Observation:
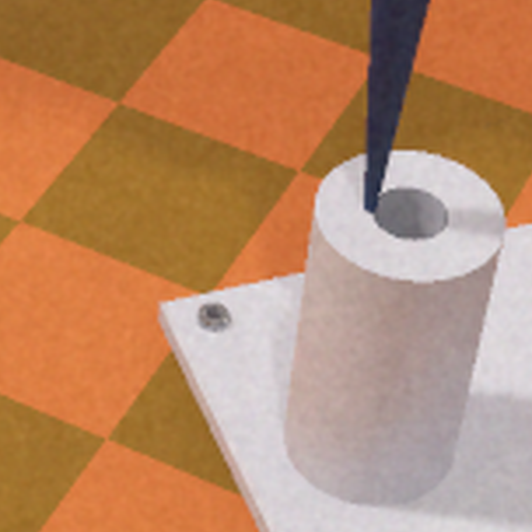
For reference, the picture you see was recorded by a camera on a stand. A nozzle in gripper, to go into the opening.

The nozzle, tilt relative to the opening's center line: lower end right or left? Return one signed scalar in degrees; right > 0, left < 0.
1
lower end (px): (370, 208)
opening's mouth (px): (410, 213)
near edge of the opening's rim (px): (405, 239)
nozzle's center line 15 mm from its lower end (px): (384, 104)
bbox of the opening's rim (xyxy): [371, 187, 448, 240]
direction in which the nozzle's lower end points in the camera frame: [-0.04, 0.69, 0.72]
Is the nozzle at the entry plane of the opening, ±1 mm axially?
yes
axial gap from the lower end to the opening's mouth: 0.2 mm
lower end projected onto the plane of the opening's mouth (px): (369, 209)
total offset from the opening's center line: 4.5 mm
